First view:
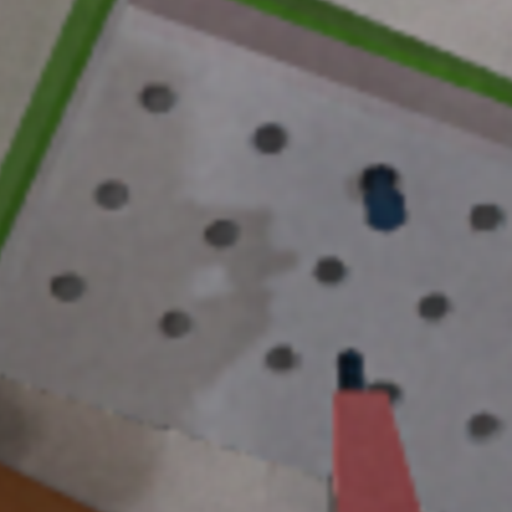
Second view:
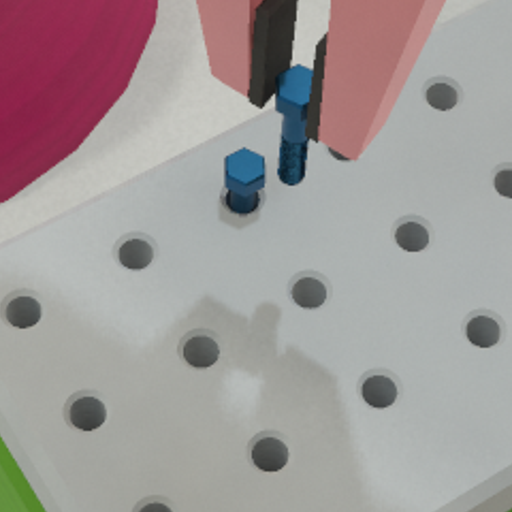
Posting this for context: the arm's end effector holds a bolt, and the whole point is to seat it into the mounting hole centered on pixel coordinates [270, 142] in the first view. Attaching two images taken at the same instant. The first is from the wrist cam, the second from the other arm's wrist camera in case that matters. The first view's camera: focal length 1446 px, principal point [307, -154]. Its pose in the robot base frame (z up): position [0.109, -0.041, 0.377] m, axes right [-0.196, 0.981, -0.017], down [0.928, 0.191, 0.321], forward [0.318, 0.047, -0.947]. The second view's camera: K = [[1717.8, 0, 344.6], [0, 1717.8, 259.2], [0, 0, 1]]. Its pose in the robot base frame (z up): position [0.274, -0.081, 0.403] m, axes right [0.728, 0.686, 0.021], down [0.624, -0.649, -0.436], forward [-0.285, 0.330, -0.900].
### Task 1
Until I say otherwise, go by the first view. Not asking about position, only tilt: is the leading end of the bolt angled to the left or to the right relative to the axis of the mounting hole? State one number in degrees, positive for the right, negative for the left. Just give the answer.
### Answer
1
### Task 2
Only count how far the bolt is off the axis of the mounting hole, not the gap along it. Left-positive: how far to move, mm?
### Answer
7 mm
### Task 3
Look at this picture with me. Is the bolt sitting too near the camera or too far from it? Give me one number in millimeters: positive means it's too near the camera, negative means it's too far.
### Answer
-16 mm
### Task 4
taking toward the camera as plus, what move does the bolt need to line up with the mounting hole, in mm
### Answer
+16 mm
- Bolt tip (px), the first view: [349, 359]
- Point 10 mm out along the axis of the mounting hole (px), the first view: [273, 190]
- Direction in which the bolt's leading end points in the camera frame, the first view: [-0.04, -0.35, 0.93]
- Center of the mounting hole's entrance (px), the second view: [135, 251]
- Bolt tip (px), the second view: [291, 174]
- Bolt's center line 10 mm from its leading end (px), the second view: [296, 124]
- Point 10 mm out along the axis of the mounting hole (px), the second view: [134, 208]
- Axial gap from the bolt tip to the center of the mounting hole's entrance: 21 mm
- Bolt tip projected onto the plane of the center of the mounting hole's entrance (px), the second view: [280, 266]
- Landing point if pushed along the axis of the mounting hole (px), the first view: [335, 244]
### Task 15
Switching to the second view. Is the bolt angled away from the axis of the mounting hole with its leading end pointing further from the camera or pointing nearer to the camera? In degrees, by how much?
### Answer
Further, 1°
